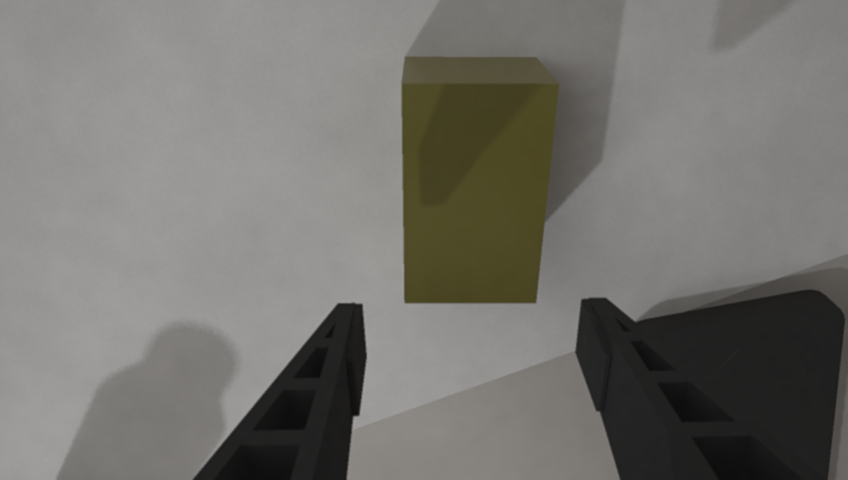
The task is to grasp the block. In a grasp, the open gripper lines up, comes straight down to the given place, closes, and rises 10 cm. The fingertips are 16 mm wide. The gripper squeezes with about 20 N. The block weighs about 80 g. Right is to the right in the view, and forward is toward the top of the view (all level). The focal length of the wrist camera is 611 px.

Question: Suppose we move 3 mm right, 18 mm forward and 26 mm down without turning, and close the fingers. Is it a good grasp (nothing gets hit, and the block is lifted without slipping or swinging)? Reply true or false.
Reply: false
